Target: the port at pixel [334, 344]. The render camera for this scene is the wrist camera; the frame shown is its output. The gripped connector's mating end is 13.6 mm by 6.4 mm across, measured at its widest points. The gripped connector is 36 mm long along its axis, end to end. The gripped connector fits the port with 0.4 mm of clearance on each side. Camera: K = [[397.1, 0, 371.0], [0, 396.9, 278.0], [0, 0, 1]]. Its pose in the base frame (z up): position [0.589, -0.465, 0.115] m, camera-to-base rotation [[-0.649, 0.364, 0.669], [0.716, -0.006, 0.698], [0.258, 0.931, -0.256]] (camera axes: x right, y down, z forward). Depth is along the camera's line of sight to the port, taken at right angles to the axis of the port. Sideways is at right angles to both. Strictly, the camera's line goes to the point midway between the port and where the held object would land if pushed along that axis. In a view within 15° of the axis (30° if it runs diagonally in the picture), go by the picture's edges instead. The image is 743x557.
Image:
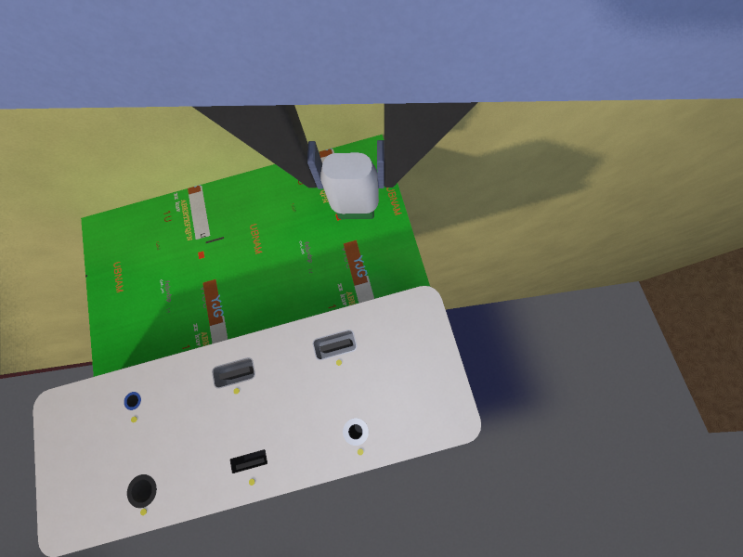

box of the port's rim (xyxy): [312, 329, 356, 360]

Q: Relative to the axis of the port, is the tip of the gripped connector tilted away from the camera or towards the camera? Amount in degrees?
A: 4° away

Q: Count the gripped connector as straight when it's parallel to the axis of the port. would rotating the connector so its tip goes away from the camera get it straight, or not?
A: no

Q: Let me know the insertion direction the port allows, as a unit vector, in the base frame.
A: [0.69, 0.72, 0.00]

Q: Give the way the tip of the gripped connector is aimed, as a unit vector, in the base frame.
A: [0.70, 0.71, -0.06]

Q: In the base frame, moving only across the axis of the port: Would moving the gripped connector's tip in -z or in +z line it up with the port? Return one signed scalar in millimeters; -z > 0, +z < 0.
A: -45.4

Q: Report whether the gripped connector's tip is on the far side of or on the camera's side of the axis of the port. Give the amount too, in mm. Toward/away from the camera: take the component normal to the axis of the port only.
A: 39.9 mm to the far side

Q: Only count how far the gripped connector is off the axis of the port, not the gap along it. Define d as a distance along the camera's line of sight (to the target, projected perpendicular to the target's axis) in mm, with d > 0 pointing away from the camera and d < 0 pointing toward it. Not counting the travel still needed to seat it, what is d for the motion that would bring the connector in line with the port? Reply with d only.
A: -39.9
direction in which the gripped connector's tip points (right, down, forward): [0.03, 0.19, 0.98]

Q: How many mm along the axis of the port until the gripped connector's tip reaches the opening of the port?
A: Can't tell exactly from nearly end-on: roughly 0 to 6 mm. A side view would settle it.

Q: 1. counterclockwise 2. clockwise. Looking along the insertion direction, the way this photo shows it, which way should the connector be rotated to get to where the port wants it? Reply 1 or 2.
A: 1

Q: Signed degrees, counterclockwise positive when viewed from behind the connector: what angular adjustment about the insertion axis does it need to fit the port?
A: +16
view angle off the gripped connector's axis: 21°
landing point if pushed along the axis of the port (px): (356, 214)
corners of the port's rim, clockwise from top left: (312, 340), (351, 329), (356, 349), (317, 360)
